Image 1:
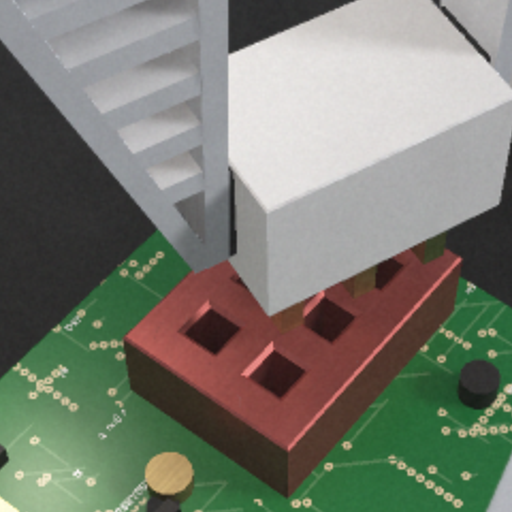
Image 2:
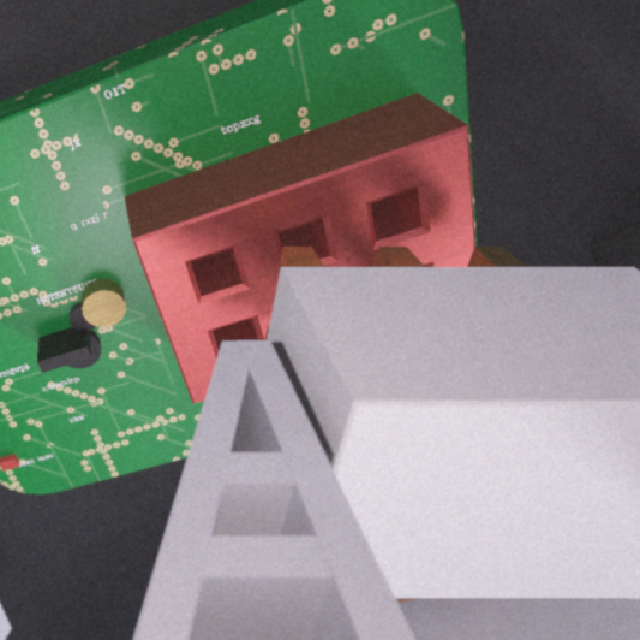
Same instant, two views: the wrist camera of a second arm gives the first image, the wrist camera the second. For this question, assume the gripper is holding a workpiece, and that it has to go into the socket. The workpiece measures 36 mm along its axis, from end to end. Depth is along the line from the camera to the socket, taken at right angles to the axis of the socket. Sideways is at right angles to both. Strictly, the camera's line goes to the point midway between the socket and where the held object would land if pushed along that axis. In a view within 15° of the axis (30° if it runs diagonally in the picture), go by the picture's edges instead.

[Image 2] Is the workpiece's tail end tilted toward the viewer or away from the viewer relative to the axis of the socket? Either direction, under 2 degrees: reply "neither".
neither

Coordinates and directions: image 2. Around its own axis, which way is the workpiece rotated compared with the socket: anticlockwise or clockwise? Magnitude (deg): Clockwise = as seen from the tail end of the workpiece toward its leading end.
clockwise, 21.1 degrees

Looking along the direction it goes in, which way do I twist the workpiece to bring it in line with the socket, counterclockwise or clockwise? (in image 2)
Twist it 21.1° counterclockwise.
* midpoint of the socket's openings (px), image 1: (295, 296)
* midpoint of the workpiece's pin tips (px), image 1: (335, 256)
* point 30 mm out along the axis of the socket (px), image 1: (297, 163)
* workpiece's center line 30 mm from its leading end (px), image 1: (341, 117)
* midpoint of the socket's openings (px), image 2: (313, 283)
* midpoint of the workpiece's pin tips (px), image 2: (377, 299)
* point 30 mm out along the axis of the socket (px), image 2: (404, 435)
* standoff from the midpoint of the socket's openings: 5 mm
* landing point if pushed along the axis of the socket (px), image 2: (364, 282)
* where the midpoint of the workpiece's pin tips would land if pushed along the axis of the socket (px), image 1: (334, 275)
